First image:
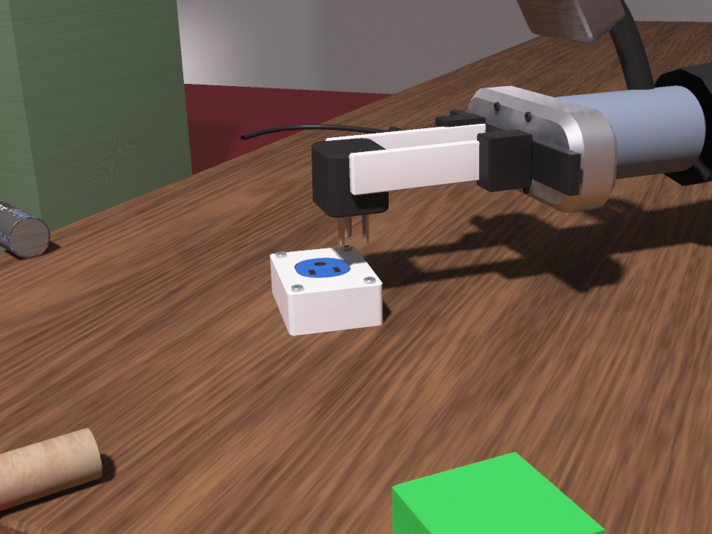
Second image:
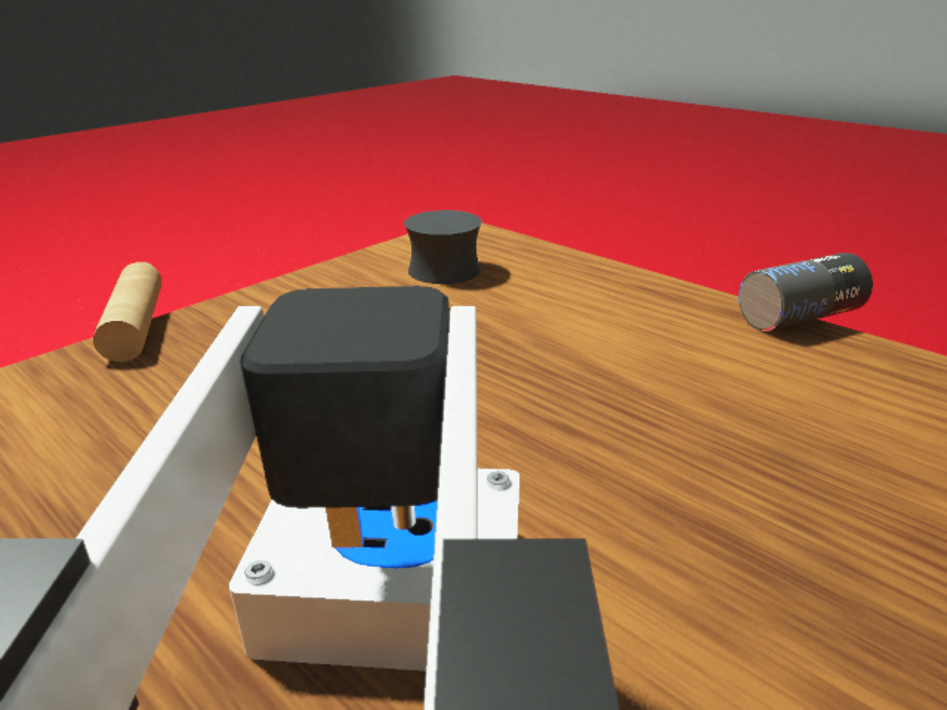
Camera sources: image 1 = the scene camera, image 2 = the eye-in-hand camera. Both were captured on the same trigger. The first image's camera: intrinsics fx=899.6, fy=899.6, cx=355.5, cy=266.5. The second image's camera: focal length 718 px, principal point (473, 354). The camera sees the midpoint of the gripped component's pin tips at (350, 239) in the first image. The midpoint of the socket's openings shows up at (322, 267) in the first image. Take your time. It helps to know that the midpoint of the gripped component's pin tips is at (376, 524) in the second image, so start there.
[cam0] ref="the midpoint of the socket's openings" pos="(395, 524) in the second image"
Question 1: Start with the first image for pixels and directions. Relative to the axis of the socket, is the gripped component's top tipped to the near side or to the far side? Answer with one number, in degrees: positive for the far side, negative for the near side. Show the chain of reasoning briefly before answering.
Bottom at (350, 239)
30 mm back along its center line: (349, 182)
If it were straight, that would be at (348, 182)
The difference has a component of 0.2 px to the near side
At about 0.51 px/mm, that's 0.2 / 0.51 = 0.4 mm
Its top leans asin(0.4 / 30) = 1° that way, so its bottom points to the far side
So: -1
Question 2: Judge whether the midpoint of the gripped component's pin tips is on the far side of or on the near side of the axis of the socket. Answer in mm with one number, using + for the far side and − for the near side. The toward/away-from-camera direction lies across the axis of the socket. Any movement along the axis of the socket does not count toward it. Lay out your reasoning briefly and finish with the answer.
The first image: bottom at (350, 239), socket at (322, 267)
The second image: bottom at (376, 524), socket at (395, 524)
Let g be the gap along the axis, d the offset away from the first image's camera, and s the offset to the right in the first image
s ≈ 14.7 mm
In the first image it looks 13.4 mm out along the axis: 0.94 g + 0.34 d - 0.01 s = 13.4
In the second image it looks -4.0 mm across the axis (right is positive): 0.91 d - 0.42 s = -4.0
Solving: g = 13.5 mm, d = 2.4 mm
So: +2.4
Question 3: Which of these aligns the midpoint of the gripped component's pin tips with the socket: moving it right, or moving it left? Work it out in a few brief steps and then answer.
Bottom at (350, 239), socket at (322, 267)
Gap along the axis ≈ 13.4 mm
Pushed straight in, it lands at (351, 264)
Its miss has a component of 28.8 px right
Scale that way ≈ 1.96 px/mm
Offset = 28.8 / 1.96 = 14.7 mm
So: left
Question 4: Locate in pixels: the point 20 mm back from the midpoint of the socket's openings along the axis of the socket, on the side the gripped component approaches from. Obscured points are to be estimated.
(320, 229)
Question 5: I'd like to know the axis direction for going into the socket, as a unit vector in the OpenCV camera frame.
[0.03, 0.94, 0.34]
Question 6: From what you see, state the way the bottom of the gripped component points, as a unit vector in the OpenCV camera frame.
[0.01, 0.93, 0.36]
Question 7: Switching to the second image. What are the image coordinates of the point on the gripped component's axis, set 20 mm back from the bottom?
(367, 448)
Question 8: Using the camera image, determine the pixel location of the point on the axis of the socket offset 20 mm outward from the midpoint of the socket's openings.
(390, 457)
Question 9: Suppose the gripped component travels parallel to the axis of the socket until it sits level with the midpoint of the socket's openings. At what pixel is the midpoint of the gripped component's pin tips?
(381, 570)
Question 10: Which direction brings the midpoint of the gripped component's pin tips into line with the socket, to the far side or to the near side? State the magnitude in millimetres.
14.3 mm to the far side
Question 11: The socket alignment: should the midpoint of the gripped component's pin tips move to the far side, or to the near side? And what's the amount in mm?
14.3 mm to the far side
